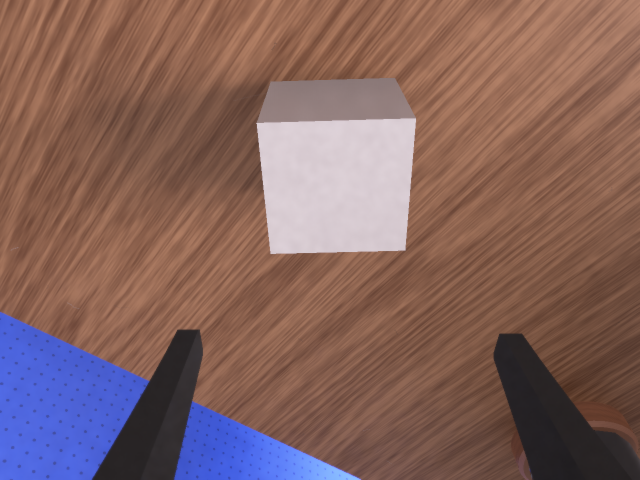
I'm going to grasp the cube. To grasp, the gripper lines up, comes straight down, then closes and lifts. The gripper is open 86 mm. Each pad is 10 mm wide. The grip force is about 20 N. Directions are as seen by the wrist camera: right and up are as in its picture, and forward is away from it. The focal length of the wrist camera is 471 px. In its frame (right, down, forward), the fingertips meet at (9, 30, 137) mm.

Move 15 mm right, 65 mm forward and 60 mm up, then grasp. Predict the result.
A finger hits the cube on the way in.

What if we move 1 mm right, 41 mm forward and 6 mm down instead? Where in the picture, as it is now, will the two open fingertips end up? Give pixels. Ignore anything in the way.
(230, 334) and (457, 336)

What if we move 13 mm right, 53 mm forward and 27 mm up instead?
(267, 245) and (480, 248)
